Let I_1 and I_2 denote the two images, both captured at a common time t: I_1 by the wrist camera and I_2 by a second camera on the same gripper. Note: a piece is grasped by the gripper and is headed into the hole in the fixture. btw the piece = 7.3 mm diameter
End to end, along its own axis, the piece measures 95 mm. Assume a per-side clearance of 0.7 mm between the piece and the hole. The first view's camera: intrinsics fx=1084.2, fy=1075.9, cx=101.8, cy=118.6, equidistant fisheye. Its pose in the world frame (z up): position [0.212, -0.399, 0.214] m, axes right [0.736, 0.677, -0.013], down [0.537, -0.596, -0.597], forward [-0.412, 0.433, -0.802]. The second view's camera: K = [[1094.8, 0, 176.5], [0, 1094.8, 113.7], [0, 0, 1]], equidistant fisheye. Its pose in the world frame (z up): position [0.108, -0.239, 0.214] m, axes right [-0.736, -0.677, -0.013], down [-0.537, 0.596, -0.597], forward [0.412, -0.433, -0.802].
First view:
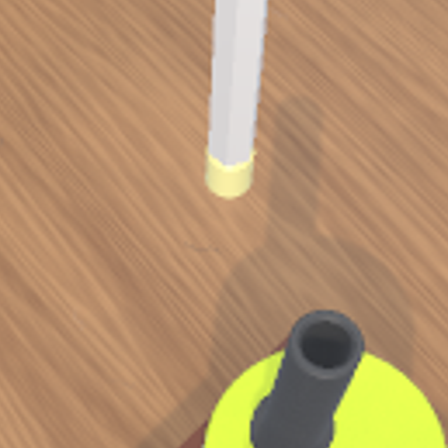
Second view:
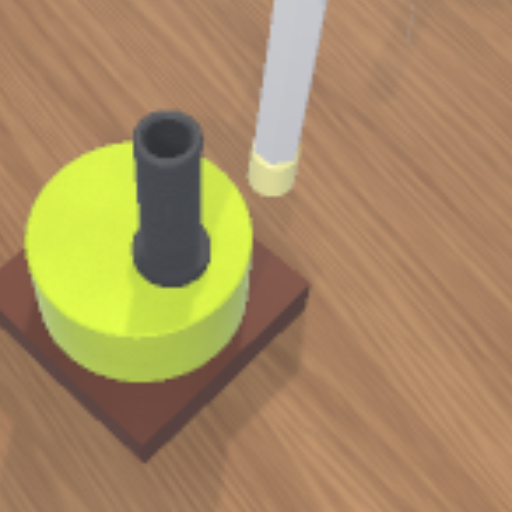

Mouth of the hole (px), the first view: (327,342)
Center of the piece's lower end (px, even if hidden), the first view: (228,181)
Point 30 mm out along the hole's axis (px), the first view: (362,253)
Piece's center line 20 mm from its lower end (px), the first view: (234,106)
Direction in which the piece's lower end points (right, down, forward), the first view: [0.05, 0.60, 0.80]
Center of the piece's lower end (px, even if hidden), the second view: (270,180)
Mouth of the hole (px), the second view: (167,136)
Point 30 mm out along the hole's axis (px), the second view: (163,26)
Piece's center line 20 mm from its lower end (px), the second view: (283,103)
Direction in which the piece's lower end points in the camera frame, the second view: [-0.03, 0.60, 0.80]
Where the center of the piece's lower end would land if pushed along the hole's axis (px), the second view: (264,235)
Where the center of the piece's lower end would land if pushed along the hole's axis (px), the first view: (220,236)
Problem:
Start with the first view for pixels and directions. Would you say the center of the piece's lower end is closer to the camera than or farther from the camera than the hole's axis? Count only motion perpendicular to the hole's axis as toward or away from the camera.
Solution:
Farther
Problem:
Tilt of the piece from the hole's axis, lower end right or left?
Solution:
Right
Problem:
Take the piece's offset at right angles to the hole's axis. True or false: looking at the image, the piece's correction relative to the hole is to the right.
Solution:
True
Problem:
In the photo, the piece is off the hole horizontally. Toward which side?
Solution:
The left side
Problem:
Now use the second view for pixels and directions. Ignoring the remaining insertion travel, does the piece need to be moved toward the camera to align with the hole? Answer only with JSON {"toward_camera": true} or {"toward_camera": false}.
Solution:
{"toward_camera": false}
